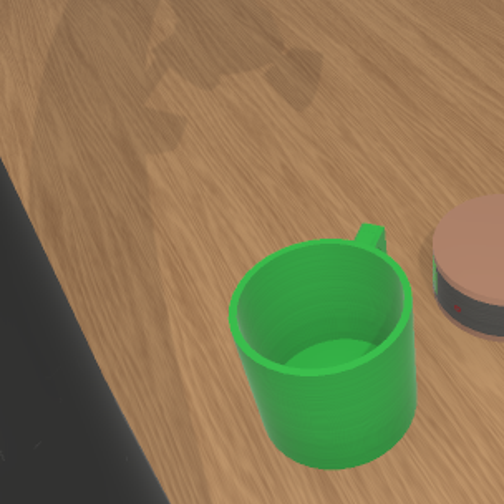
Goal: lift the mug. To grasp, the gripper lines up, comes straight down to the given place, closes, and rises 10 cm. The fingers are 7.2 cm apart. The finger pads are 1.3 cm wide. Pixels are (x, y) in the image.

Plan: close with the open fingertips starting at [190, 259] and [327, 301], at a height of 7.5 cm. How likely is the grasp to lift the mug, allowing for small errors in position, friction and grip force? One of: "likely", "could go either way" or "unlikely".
could go either way
